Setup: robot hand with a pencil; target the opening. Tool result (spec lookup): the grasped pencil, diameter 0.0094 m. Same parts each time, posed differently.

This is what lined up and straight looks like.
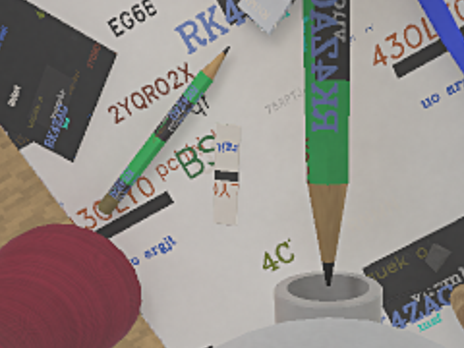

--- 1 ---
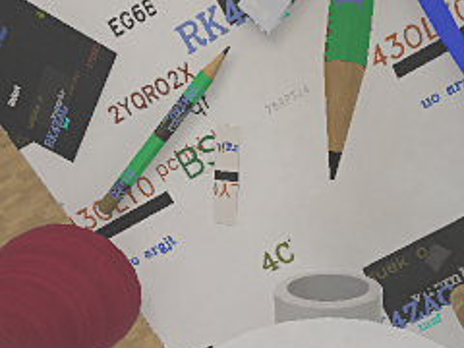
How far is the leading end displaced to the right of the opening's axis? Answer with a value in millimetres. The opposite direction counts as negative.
0.9

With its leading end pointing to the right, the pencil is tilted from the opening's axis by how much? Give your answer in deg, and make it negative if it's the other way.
-7
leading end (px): (332, 179)
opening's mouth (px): (328, 286)
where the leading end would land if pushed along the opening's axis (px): (332, 284)

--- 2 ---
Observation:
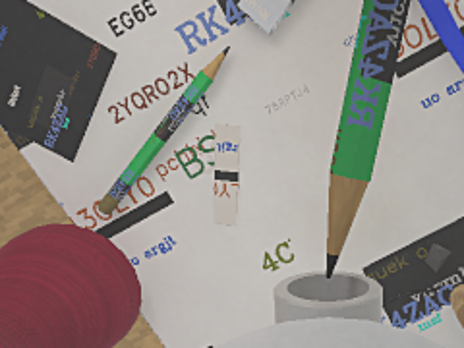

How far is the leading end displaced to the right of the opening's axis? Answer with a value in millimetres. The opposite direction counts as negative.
0.0

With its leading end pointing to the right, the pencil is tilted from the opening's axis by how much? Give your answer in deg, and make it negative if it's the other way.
-12
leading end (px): (328, 277)
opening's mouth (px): (328, 286)
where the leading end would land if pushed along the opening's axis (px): (328, 284)

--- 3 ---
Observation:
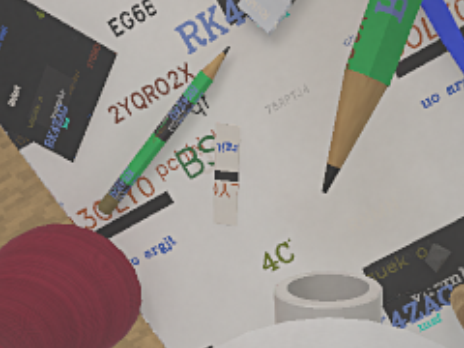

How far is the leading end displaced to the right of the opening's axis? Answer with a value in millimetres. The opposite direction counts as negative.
-0.7

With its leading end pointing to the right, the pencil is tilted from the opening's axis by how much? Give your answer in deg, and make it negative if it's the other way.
-21
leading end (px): (324, 192)
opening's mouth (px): (328, 286)
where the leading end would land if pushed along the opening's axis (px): (325, 294)

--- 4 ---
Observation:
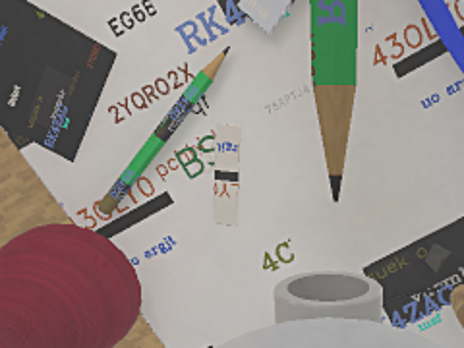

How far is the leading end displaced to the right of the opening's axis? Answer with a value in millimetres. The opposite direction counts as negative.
1.6

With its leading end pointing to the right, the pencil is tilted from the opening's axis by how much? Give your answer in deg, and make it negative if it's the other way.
1
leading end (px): (335, 201)
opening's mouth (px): (328, 286)
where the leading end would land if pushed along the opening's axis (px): (336, 286)

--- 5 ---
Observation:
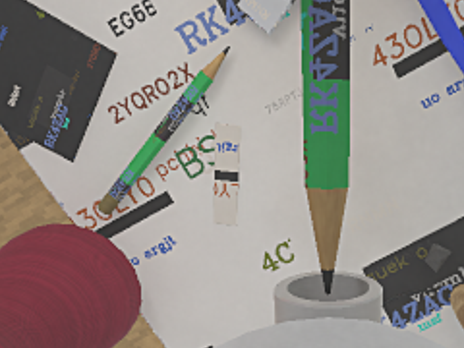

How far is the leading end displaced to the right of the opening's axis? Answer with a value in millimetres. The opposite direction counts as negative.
-0.1

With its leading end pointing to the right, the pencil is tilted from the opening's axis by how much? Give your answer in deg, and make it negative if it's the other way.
0
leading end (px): (327, 293)
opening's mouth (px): (328, 286)
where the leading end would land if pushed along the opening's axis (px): (327, 294)

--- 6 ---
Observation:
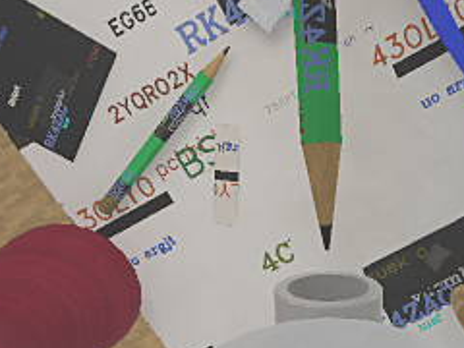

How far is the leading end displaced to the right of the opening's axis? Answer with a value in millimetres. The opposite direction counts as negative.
-0.2

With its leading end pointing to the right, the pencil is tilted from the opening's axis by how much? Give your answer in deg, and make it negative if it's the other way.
3
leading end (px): (327, 250)
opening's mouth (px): (328, 286)
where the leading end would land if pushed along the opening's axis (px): (327, 283)
